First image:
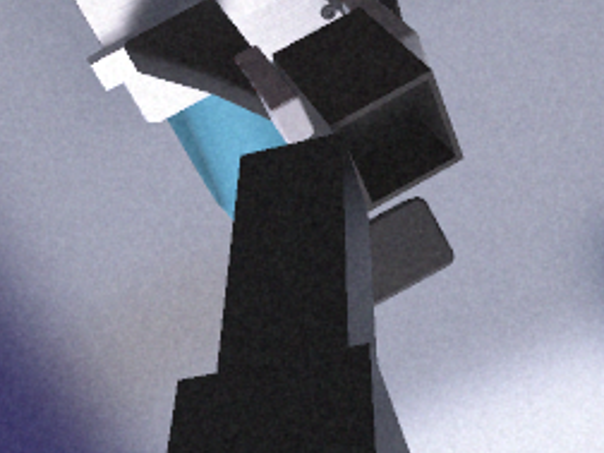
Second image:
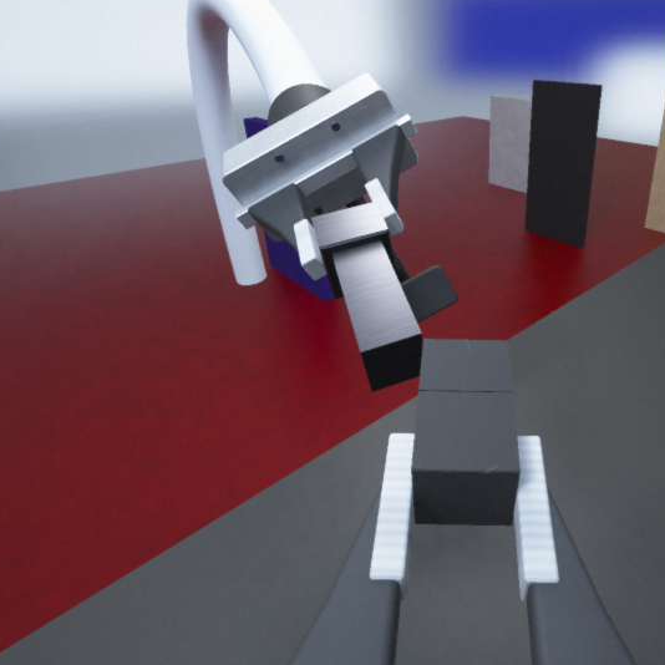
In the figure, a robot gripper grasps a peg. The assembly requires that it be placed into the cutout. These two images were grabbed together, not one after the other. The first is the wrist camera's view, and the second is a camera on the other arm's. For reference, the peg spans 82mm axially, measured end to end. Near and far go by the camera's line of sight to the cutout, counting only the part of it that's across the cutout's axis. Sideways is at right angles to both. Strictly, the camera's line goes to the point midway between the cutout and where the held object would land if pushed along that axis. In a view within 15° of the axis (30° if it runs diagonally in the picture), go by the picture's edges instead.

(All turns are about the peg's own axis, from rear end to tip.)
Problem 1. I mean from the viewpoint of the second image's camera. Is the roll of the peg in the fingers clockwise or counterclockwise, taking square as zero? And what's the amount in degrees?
Clockwise, 18 deg
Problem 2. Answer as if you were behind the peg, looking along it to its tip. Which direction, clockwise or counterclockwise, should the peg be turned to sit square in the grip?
Clockwise
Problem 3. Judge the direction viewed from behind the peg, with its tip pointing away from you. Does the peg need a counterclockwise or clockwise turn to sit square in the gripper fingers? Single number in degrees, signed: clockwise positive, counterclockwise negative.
18
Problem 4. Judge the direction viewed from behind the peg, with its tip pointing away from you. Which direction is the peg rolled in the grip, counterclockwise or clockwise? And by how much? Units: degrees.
Counterclockwise, 18 deg
